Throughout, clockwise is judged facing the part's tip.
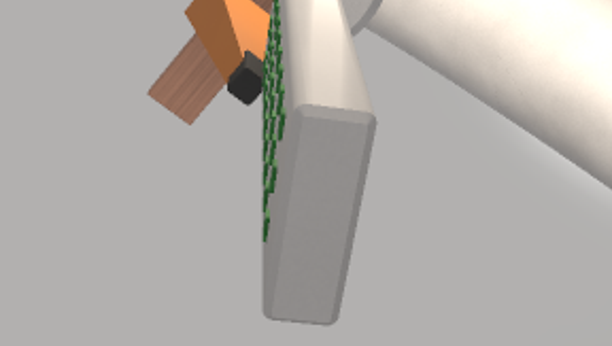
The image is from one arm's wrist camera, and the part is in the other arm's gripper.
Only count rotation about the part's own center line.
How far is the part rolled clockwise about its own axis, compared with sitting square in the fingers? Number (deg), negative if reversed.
-32
